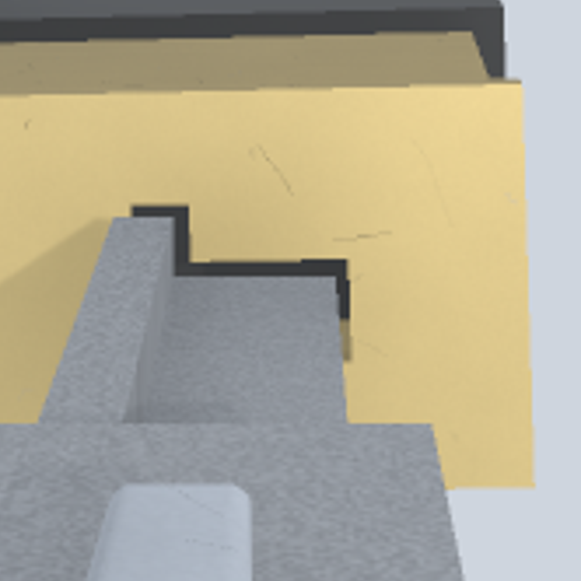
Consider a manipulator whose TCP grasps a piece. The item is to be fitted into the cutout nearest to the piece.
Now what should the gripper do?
Tilt the piece's tail end 2° to the left, pivoting on its tip. Move the piece 1.7 mm to the right. Then push it straight in.
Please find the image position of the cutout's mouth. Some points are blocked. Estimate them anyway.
x=240, y=312
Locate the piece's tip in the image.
x=224, y=326
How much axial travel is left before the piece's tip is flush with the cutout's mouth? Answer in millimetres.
6.2 mm
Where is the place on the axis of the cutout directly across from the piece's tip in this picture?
x=237, y=327
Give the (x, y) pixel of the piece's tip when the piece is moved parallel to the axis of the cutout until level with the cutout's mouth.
x=228, y=311
